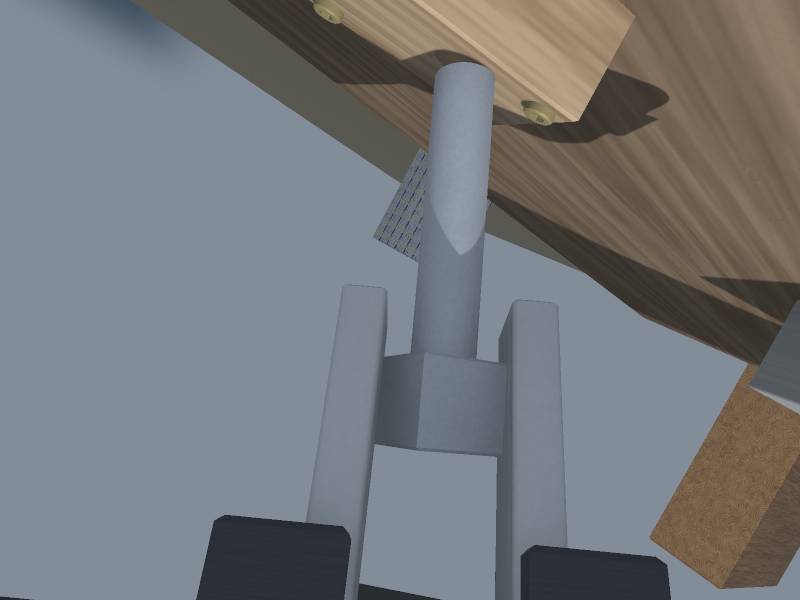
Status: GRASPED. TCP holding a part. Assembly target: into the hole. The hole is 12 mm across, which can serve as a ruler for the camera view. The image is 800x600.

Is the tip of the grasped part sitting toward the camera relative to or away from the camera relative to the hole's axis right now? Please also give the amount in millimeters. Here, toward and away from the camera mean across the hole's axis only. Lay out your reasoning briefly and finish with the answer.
Tip at (464, 79), hole at (458, 70)
Gap along the axis ≈ 2.8 mm
Pushed straight in, it lands at (471, 66)
Its miss has a component of 9.3 px toward the camera
Scale that way ≈ 1.64 px/mm
Offset = 9.3 / 1.64 = 5.7 mm
So: 5.7 mm toward

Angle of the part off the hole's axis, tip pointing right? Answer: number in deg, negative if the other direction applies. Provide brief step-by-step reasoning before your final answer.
Tip at (464, 79)
50 mm back along its center line: (445, 333)
If it were straight, that would be at (344, 305)
The difference has a component of 95.2 px right
At about 5.31 px/mm, that's 95.2 / 5.31 = 17.9 mm
Its back end leans asin(17.9 / 50) = 21° that way, so its tip points left
So: -21

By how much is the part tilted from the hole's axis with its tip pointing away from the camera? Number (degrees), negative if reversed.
18

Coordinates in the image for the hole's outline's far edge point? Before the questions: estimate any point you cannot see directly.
(454, 78)

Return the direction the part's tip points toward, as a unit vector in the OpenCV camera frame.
[0.09, -0.97, 0.21]

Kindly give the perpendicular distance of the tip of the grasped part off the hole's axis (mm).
6.0
